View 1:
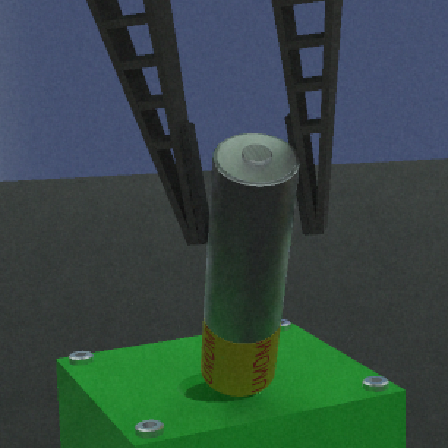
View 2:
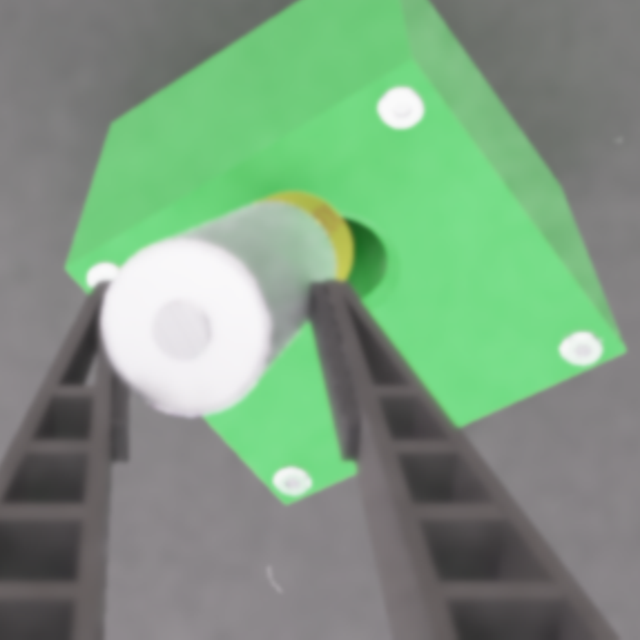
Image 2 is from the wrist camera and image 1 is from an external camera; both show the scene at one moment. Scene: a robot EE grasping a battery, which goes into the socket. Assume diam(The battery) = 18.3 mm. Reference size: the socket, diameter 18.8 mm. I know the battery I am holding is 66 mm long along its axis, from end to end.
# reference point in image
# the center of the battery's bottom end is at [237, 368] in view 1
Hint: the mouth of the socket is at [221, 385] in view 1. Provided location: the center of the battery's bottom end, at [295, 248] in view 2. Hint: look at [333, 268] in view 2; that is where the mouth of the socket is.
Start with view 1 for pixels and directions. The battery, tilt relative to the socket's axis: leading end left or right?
Left
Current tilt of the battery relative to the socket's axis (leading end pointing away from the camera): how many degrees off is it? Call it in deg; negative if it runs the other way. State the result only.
29
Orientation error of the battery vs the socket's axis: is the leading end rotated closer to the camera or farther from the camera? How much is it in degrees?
Farther, 29°
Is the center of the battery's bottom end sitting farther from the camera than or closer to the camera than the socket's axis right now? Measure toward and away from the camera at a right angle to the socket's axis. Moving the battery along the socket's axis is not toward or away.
Closer
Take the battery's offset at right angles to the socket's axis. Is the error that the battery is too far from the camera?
No
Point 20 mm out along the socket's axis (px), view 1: [219, 309]
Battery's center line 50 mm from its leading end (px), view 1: [251, 212]
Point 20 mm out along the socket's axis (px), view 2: [336, 344]
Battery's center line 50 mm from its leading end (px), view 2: [219, 303]
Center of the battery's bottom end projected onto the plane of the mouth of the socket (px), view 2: [295, 220]
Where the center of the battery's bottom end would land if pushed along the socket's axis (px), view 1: [238, 400]
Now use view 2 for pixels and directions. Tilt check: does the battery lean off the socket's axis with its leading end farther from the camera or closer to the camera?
Farther
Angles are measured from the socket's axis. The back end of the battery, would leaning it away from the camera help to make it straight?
Yes
